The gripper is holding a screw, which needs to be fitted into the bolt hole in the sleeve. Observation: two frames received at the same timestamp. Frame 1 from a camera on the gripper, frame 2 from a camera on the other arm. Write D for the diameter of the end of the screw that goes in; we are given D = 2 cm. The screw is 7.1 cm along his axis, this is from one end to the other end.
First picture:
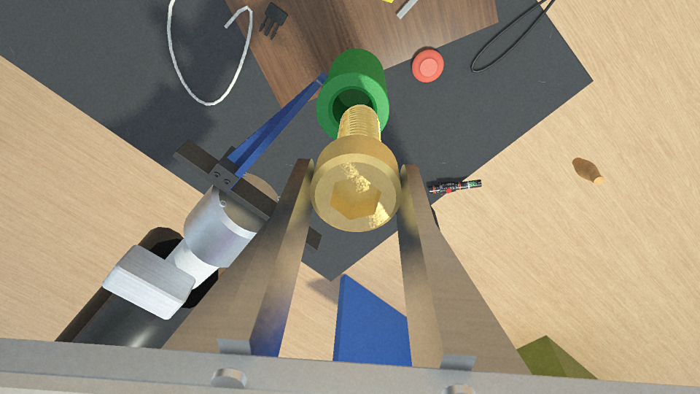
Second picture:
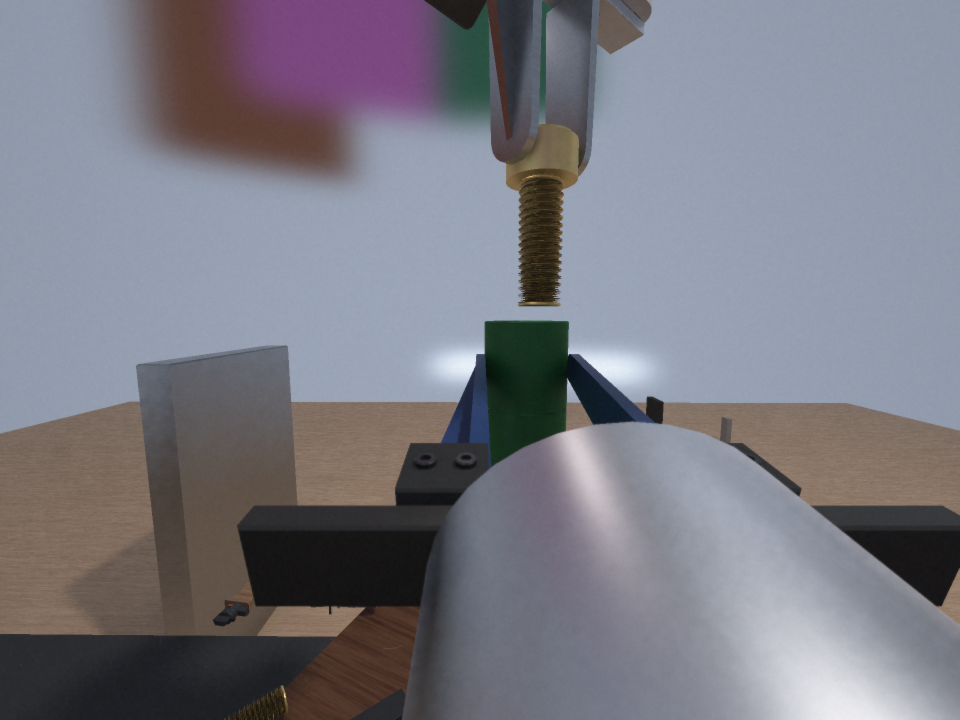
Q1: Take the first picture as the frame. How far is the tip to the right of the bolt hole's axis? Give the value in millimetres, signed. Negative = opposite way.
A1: 4.3
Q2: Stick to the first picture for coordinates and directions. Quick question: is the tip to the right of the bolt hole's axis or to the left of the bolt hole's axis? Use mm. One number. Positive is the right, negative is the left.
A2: 4.3
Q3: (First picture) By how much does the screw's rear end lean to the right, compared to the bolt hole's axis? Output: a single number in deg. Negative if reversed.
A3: 0.0
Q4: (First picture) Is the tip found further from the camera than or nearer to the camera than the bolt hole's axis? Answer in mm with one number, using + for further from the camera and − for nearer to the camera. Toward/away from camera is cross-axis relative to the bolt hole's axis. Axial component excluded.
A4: 3.7
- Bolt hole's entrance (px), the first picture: (352, 111)
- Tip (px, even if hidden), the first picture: (359, 123)
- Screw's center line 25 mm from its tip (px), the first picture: (358, 142)
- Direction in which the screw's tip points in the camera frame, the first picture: [0.05, -0.53, 0.85]
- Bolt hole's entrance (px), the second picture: (526, 321)
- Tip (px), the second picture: (539, 306)
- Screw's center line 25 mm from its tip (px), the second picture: (540, 249)
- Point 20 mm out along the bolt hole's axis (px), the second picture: (526, 276)
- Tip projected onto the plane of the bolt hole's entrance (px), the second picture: (538, 321)
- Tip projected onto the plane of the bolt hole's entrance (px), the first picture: (360, 118)
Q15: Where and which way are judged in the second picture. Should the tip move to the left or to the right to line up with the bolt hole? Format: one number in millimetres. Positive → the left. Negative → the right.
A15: 5.7
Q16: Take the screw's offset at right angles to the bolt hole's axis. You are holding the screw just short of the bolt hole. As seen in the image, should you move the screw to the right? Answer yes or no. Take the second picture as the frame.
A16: No
